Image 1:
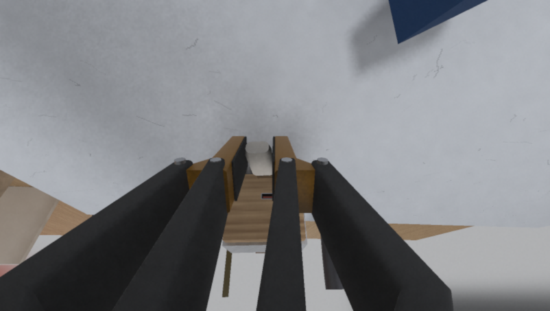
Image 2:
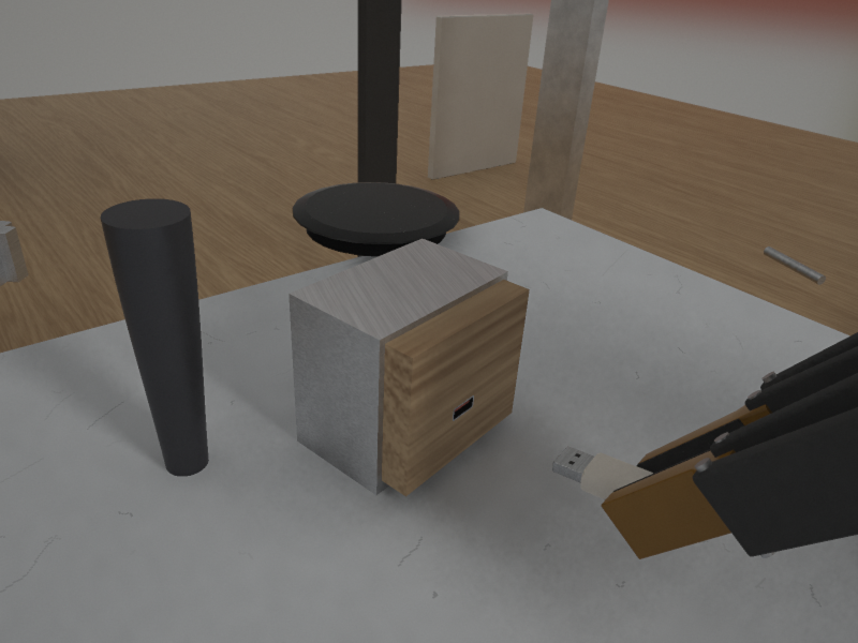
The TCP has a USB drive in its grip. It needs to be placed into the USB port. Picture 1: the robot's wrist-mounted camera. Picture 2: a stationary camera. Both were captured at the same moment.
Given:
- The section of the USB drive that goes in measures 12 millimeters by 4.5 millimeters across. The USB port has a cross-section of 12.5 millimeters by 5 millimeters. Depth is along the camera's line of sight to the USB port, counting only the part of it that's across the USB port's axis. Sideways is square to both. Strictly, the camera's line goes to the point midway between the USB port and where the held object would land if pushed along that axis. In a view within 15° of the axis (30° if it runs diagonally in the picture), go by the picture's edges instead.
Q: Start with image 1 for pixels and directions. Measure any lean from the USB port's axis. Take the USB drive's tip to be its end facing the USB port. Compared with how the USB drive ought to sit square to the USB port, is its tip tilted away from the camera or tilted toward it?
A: Away from the camera
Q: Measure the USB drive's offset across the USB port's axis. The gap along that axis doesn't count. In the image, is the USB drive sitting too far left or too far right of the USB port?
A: Left
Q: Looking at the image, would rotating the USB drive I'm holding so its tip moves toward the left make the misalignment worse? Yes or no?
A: No
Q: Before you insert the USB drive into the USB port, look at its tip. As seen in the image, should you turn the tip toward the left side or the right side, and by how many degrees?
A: The left side, 4 degrees
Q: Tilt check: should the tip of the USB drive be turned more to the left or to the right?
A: left
